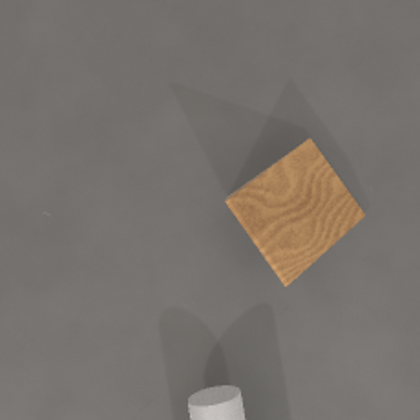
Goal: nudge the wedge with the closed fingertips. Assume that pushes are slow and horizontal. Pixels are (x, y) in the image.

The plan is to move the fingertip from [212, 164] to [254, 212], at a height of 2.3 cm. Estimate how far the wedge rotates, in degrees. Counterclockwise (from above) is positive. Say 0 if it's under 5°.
24
